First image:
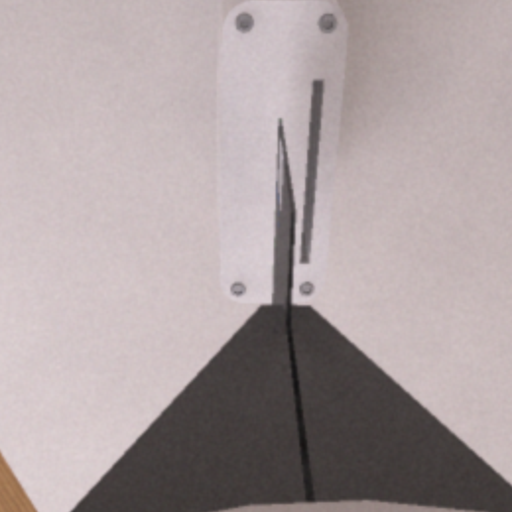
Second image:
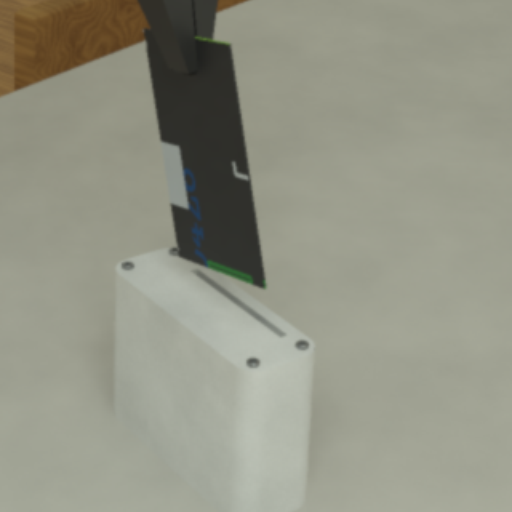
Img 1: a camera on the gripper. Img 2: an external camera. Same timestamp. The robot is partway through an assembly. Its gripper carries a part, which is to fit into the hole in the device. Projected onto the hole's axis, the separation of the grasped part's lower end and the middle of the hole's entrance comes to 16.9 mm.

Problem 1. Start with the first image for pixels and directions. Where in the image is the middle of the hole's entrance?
(311, 177)

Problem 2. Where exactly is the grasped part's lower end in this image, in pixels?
(276, 221)

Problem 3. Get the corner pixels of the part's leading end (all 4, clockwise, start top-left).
(278, 123), (281, 123), (274, 310), (271, 310)

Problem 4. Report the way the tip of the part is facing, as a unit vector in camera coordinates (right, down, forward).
[0.02, -0.37, 0.93]

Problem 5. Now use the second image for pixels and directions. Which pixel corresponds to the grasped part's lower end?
(221, 272)

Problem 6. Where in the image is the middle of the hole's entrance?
(237, 301)

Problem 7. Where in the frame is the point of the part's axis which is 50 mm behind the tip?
(200, 136)

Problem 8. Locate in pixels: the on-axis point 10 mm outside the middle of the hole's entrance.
(238, 277)

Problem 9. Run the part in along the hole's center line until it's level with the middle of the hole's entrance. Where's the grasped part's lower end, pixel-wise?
(219, 315)

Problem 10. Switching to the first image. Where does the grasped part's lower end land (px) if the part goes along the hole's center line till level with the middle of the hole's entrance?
(271, 191)

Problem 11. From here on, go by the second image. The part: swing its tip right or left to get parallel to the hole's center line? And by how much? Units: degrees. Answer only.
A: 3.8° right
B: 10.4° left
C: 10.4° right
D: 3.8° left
B

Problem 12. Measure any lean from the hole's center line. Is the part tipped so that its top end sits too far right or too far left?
left

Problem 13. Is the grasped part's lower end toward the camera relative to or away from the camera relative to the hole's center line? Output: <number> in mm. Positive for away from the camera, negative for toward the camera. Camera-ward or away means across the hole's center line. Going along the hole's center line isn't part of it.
-10

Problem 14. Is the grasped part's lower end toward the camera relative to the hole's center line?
Yes

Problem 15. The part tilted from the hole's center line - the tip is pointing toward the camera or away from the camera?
Toward

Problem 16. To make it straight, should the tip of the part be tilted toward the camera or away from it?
The tip should be tilted 7.9° away from the camera.

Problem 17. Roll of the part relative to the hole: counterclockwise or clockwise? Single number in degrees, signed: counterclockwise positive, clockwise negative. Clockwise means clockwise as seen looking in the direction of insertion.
0.0

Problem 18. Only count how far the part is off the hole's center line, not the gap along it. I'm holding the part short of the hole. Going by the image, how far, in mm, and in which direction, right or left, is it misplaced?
6 mm, left

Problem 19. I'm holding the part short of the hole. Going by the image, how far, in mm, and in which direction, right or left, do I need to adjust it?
6 mm, right
